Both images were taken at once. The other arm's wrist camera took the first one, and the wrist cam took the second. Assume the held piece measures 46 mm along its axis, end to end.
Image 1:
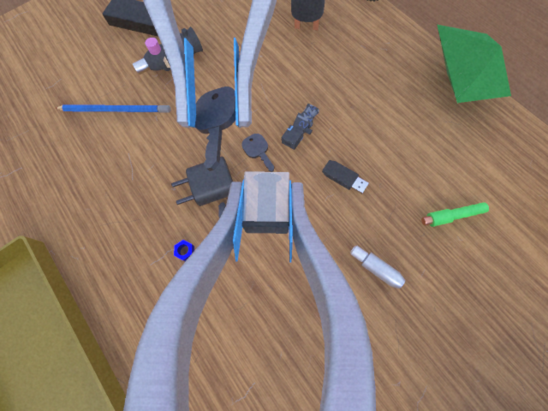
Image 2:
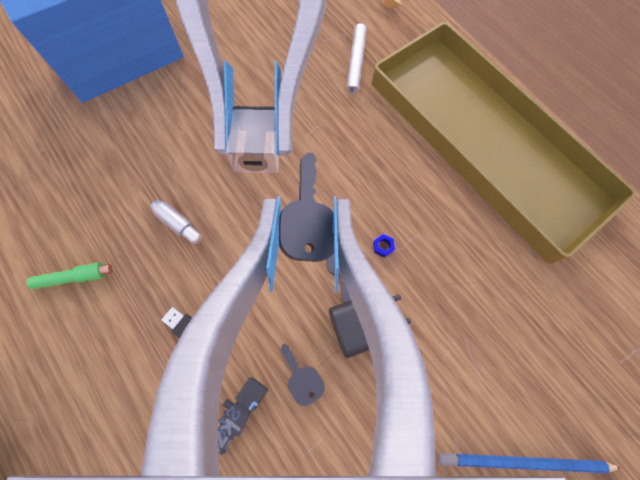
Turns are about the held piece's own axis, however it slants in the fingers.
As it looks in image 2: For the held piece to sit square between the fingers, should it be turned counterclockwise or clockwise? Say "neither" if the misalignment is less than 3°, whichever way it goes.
counterclockwise
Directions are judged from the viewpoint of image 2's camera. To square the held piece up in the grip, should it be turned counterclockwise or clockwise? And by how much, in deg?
21° counterclockwise
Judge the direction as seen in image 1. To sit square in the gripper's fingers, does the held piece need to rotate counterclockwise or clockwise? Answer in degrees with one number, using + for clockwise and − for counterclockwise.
21
